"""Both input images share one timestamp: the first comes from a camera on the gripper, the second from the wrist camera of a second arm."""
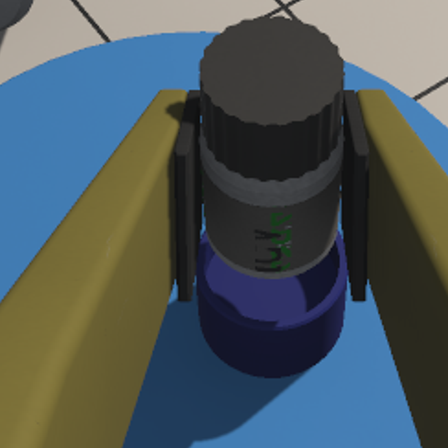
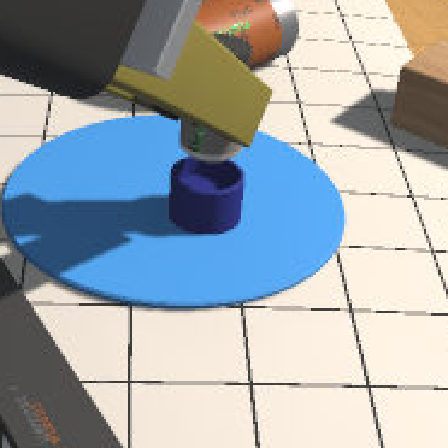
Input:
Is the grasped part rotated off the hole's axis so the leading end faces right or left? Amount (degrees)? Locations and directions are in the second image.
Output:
left, 1 deg
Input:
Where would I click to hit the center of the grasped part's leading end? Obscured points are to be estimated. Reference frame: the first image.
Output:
[271, 229]
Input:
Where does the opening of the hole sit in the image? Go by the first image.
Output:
[271, 260]
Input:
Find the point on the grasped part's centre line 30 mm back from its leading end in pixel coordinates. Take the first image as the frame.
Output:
[271, 104]
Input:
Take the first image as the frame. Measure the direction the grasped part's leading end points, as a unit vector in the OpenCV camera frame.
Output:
[0.00, 0.65, 0.76]
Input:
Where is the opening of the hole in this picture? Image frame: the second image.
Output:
[207, 172]
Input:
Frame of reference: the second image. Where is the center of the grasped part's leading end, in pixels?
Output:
[210, 150]
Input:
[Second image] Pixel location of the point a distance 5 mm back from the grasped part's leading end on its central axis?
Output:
[211, 136]
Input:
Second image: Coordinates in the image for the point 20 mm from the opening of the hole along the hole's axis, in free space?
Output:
[212, 119]
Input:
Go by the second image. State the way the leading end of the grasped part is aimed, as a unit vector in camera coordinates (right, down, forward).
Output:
[-0.09, 0.67, 0.73]
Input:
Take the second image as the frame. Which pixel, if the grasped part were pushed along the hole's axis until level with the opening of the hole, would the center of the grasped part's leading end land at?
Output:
[208, 172]
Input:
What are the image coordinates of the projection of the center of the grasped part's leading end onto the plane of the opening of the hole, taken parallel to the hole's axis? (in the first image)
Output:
[271, 258]
